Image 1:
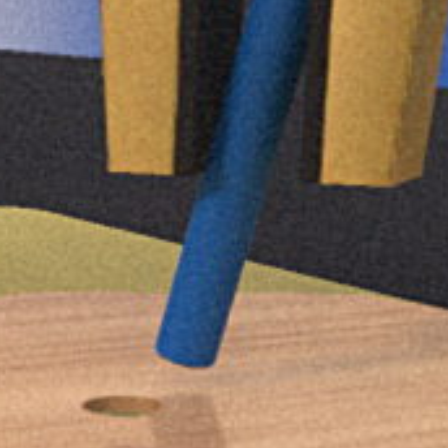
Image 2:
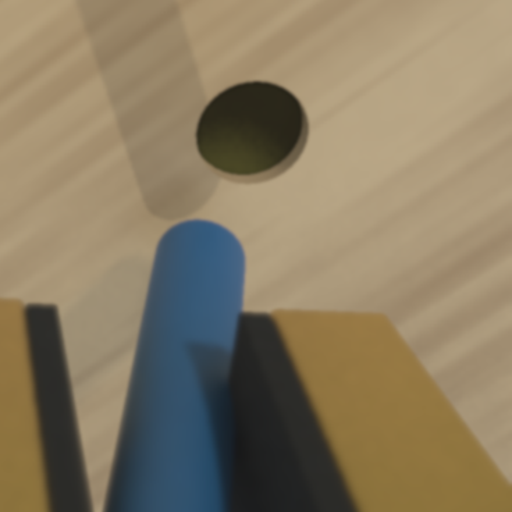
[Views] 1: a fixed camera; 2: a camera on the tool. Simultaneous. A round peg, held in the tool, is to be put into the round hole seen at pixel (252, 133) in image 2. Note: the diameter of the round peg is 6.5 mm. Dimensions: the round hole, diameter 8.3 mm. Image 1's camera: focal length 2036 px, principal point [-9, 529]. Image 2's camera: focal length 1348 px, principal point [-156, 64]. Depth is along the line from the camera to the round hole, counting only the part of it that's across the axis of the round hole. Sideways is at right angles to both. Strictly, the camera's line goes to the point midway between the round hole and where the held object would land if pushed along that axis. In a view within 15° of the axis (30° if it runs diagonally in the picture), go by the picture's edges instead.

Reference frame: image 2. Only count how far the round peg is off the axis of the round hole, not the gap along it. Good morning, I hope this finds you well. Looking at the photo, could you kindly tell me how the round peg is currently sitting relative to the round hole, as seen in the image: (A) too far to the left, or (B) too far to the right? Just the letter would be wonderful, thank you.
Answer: A

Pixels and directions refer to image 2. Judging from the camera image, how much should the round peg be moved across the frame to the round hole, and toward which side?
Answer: 7.6 mm toward the right

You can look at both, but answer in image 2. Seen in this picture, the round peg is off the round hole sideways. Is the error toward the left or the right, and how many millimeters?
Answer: Toward the left, 7.6 mm

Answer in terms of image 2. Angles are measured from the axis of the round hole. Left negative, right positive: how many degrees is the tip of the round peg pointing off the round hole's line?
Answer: 13°

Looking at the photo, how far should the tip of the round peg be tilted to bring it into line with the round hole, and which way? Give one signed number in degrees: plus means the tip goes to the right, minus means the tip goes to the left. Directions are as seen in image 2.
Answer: -13°

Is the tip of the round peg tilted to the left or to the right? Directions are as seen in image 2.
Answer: The tip is tilted to the right.

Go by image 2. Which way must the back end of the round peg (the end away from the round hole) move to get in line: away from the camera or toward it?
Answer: Away from the camera

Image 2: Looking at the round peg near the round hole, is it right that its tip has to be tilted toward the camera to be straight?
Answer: Yes

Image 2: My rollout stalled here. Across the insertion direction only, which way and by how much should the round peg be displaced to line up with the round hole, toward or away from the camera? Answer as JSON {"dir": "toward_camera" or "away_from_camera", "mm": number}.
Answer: {"dir": "toward_camera", "mm": 5.7}

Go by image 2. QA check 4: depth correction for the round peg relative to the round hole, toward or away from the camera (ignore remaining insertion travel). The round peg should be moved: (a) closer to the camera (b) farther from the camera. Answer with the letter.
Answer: a
